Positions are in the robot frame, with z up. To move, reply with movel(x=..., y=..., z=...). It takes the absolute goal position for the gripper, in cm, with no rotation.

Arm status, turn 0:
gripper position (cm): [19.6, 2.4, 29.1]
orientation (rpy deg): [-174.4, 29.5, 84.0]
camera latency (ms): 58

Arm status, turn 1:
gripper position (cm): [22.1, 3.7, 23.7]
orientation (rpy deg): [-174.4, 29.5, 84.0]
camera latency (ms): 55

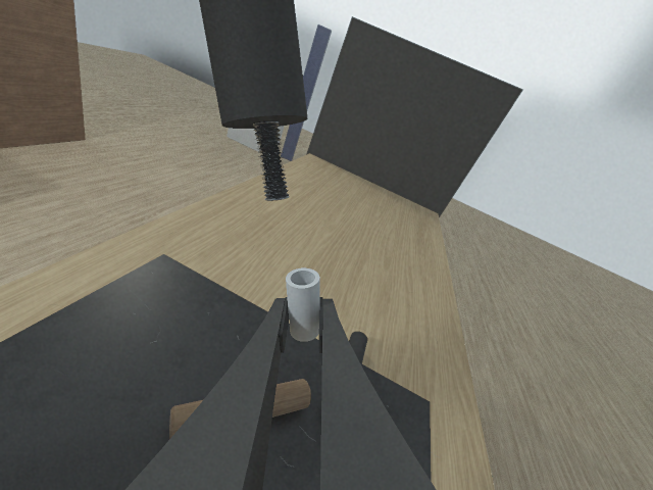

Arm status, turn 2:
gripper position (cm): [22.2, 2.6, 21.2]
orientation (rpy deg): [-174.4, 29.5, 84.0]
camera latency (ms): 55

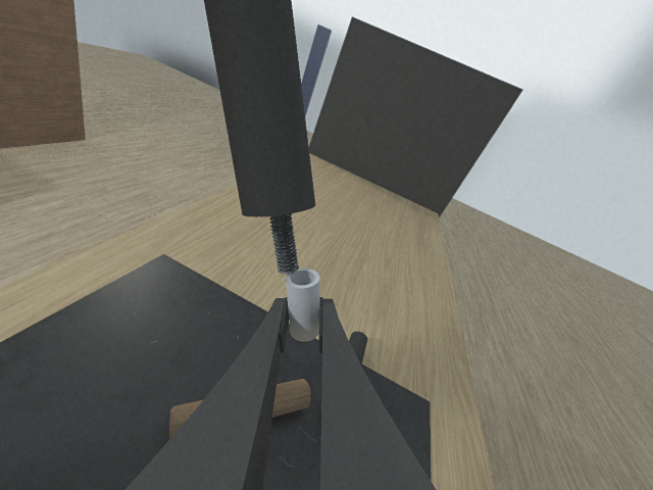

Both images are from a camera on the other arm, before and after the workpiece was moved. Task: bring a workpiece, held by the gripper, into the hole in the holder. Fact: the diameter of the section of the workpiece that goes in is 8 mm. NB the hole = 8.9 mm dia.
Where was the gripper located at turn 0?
[19.6, 2.4, 29.1]

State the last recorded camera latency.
55 ms

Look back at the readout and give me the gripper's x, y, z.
[22.2, 2.6, 21.2]
